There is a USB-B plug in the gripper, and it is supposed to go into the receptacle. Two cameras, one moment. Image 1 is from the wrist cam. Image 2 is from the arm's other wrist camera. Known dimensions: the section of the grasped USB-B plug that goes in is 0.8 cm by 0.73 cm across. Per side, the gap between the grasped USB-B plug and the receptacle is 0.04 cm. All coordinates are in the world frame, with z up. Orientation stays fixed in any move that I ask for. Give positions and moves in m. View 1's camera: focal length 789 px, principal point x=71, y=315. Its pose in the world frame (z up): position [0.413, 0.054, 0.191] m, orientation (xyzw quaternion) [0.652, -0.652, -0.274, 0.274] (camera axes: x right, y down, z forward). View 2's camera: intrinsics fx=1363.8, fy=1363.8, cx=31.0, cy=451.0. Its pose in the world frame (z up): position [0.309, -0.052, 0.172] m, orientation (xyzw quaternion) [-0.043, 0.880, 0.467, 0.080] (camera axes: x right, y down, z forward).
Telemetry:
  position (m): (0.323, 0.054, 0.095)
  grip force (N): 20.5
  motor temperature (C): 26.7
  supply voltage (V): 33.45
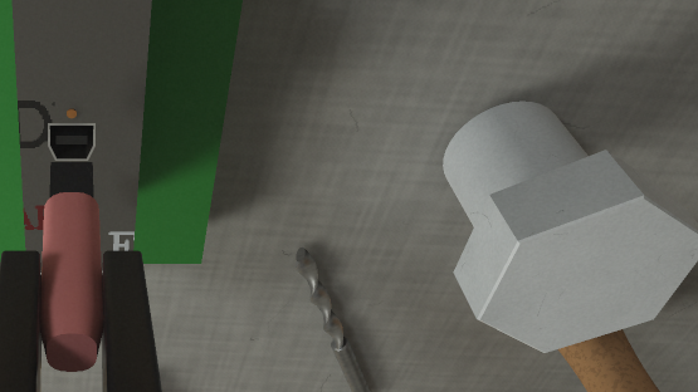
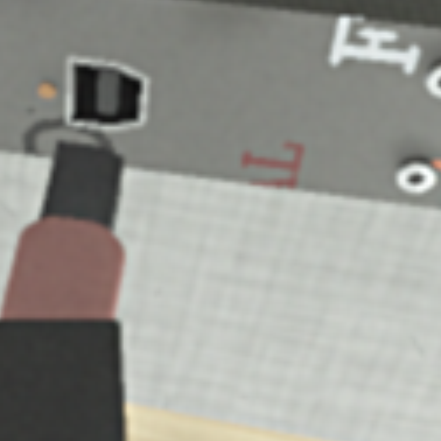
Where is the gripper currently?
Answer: (0.323, 0.054, 0.095)

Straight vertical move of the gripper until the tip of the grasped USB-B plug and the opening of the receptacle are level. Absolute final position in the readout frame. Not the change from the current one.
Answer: (0.323, 0.054, 0.083)
